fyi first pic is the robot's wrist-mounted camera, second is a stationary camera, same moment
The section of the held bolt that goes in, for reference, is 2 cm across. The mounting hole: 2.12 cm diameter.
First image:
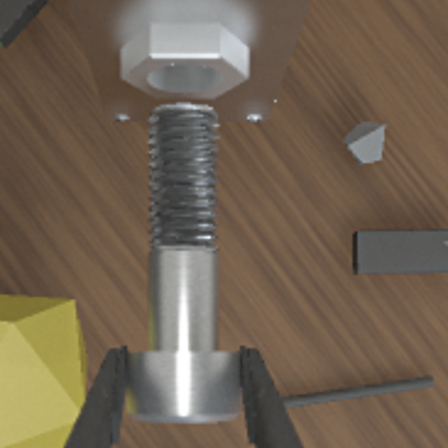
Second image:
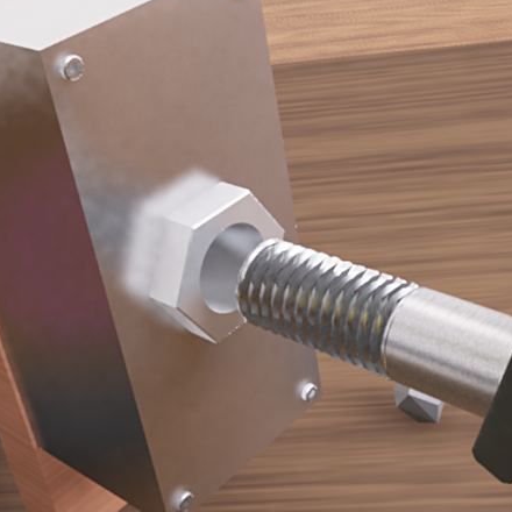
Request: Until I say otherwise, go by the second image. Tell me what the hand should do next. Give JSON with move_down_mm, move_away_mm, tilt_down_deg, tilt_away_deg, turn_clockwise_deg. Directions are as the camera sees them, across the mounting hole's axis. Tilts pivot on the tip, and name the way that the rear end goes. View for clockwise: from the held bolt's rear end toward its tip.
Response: {"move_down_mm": -0.2, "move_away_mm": 0.4, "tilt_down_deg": 0, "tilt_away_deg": 0, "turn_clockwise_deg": 0}
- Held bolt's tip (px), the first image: [183, 114]
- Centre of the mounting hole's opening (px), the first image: [185, 79]
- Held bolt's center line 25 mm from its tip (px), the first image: [183, 202]
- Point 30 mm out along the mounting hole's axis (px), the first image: [185, 184]
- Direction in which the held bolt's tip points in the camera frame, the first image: [0.00, -1.00, 0.06]
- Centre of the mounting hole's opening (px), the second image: [233, 268]
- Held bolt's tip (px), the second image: [264, 280]
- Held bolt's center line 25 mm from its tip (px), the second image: [354, 314]
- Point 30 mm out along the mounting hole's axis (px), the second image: [337, 307]
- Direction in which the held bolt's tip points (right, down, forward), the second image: [-0.74, -0.24, 0.62]
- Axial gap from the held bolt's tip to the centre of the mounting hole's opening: 1.0 cm
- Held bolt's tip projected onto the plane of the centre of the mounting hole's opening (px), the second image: [232, 268]
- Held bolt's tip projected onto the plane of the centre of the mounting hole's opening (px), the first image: [183, 79]
